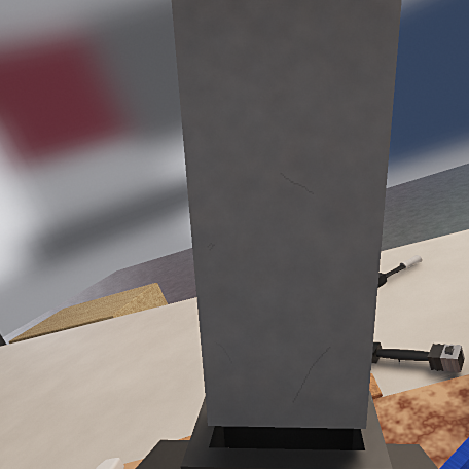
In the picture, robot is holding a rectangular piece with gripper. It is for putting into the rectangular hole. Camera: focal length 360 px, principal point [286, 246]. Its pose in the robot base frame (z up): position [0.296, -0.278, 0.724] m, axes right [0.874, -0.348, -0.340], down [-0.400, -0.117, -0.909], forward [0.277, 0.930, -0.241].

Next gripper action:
It's lined up and straight, so slide it straight in.

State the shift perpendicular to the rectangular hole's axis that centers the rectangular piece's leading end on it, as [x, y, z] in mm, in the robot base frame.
[0.0, 0.0, 0.0]

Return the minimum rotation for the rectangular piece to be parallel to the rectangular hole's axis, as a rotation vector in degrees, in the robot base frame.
[0, 0, 0]

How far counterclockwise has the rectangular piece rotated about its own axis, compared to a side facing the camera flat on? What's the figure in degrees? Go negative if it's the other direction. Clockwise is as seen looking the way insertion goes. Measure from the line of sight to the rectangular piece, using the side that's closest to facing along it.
-1

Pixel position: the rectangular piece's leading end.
[287, 403]

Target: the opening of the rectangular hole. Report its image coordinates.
[287, 423]

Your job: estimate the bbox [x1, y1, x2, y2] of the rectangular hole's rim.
[208, 400, 365, 450]

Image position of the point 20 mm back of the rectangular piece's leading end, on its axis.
[287, 275]

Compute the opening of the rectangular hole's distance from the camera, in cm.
5.9 cm

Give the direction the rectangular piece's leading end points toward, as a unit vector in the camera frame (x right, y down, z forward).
[0.00, 0.95, 0.31]

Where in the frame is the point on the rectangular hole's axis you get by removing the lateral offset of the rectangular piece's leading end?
[287, 403]

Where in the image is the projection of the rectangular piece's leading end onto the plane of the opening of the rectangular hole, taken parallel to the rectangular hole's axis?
[287, 423]
